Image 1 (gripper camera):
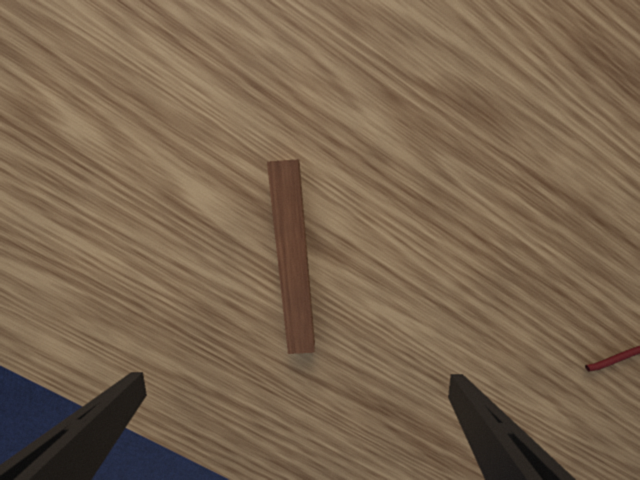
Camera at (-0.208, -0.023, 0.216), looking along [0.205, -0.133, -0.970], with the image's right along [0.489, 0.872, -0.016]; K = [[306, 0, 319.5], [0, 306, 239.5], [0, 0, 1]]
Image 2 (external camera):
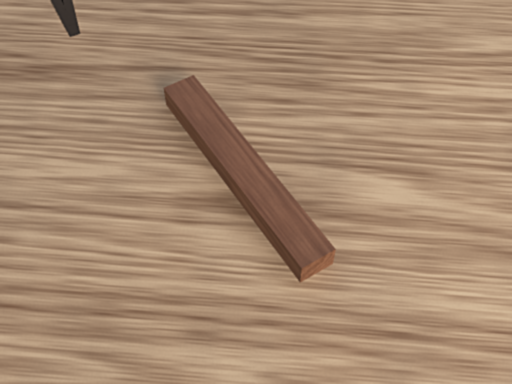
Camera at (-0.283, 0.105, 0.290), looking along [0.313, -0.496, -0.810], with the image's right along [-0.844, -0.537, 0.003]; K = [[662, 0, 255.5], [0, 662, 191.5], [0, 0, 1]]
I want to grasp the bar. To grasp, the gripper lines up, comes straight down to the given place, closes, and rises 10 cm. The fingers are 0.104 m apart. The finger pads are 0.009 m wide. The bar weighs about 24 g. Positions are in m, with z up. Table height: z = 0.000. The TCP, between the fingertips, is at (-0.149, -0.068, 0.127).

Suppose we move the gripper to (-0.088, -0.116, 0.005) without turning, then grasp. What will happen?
The fingers miss it, and close on air.

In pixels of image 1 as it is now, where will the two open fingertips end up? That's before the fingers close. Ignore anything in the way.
(230, 357) and (362, 358)

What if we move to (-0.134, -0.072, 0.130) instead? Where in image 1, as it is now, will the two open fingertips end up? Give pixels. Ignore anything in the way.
(155, 426) and (458, 429)

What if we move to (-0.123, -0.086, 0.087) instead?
(193, 381) and (403, 382)

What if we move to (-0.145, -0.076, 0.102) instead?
(169, 355) and (411, 356)

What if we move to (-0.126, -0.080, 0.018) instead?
(238, 307) and (385, 307)

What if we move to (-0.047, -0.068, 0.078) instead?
(302, 456) and (487, 458)

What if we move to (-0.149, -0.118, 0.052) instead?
(149, 330) and (321, 331)

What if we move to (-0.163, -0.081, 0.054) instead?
(185, 284) and (367, 285)

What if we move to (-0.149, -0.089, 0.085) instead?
(159, 341) and (373, 342)
